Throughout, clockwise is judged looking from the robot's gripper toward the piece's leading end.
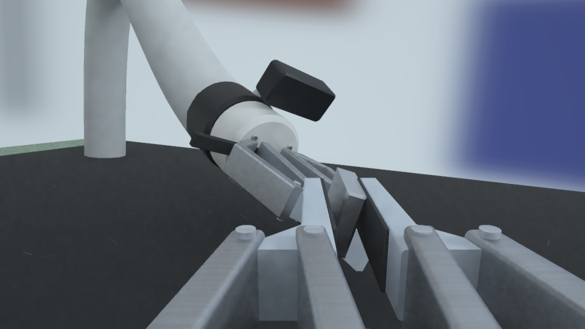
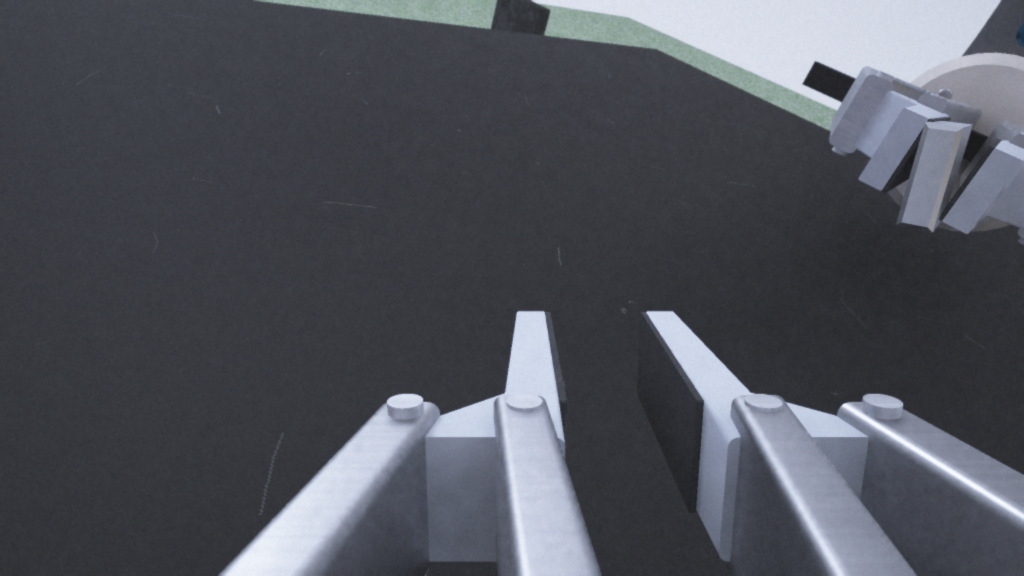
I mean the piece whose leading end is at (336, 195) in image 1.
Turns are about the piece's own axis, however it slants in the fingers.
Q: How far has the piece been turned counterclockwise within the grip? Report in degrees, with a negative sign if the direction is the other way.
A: -17.5
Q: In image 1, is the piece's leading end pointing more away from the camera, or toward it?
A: away
